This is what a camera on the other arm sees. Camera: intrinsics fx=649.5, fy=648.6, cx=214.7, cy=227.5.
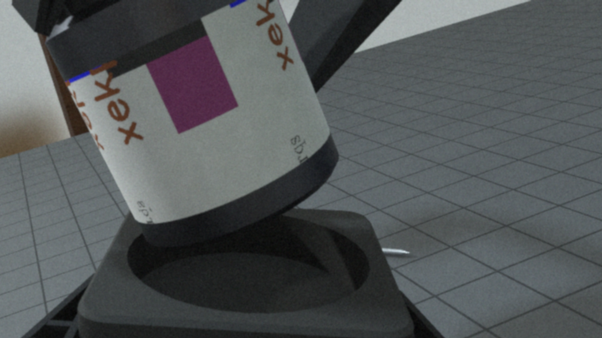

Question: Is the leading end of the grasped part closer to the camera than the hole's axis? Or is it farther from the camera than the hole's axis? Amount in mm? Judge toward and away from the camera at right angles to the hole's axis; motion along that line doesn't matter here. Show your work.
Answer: Leading end at (242, 199), hole at (247, 253)
Gap along the axis ≈ 13.4 mm
Pushed straight in, it lands at (240, 246)
Its miss has a component of 6.4 px farther from the camera
Scale that way ≈ 1.54 px/mm
Offset = 6.4 / 1.54 = 4.2 mm
So: Farther, 4.2 mm

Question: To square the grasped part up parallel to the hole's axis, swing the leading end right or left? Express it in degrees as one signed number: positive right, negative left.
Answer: -26

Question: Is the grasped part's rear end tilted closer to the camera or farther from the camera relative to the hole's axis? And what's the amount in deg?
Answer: Farther, 1 degree
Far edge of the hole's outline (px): (249, 211)
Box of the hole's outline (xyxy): [127, 211, 369, 313]
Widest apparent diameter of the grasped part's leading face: 193 px
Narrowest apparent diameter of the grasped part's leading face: 54 px
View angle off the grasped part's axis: 74 degrees
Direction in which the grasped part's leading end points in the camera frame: [0.41, 0.86, 0.30]
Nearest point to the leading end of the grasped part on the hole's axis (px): (250, 205)
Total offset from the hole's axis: 4.6 mm
